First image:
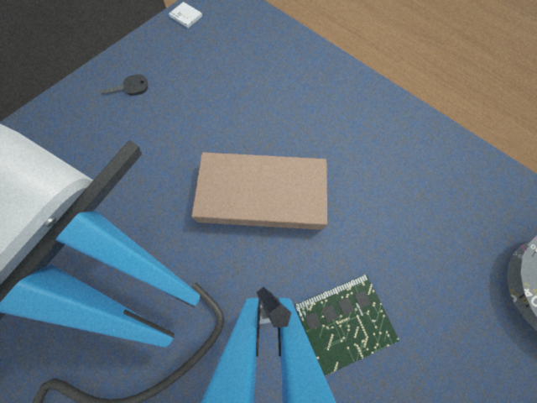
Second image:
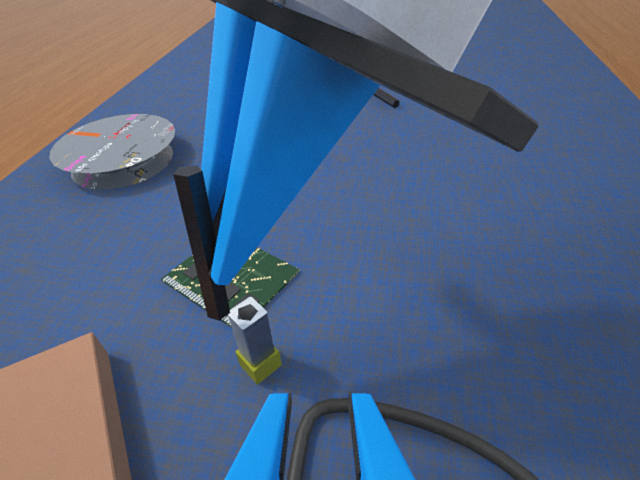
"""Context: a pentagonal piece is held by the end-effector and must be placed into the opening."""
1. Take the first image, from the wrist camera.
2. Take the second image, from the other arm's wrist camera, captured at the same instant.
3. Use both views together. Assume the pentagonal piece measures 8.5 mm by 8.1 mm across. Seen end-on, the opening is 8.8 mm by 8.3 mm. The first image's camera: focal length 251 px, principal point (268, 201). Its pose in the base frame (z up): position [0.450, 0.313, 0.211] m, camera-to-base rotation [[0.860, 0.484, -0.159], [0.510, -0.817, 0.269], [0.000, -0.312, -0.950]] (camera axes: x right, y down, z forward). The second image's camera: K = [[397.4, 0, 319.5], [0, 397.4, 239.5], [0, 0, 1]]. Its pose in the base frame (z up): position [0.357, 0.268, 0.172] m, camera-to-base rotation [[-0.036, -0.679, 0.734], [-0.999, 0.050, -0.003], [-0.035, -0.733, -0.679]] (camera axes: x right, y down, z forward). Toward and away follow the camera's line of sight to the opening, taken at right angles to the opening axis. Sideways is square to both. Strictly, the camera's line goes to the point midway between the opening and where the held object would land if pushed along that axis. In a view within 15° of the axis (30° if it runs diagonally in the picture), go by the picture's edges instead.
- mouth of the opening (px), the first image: (265, 312)
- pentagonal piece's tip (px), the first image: (263, 294)
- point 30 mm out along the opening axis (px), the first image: (265, 318)
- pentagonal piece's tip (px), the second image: (219, 312)
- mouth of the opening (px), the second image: (247, 312)
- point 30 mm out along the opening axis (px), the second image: (233, 261)
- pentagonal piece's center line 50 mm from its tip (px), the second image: (193, 193)
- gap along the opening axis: 9.5 mm
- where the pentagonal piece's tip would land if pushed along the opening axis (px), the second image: (224, 327)
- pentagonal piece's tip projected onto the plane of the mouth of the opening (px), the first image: (263, 293)

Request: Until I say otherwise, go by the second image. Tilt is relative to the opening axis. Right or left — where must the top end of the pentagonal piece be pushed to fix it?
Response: It must be pushed to the left.

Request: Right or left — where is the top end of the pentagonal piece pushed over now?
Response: It is pushed over to the right.

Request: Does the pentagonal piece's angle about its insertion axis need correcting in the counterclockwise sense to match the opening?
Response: Yes.

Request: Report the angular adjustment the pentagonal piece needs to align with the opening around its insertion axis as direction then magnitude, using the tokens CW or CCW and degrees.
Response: CCW 10

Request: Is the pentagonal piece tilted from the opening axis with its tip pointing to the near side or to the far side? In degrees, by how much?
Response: near side, 9°

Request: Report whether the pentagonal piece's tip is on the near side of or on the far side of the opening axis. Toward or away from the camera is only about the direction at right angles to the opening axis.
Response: near side

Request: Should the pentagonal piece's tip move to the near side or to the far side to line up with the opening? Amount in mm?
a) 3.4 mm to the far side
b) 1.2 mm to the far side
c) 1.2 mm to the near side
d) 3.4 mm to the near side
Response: a
